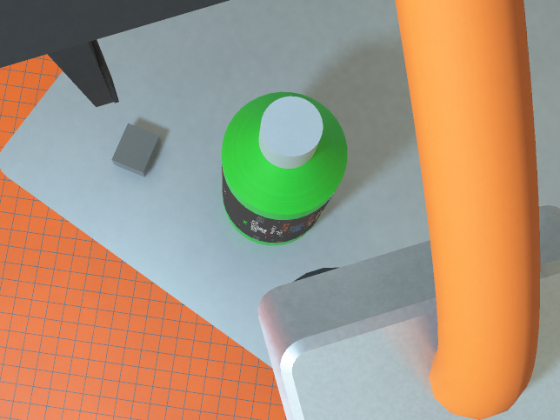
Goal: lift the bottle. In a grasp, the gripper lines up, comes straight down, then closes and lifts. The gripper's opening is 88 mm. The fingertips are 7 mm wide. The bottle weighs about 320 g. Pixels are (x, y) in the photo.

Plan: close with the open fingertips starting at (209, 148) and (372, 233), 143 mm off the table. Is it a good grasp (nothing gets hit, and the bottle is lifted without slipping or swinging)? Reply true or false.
false
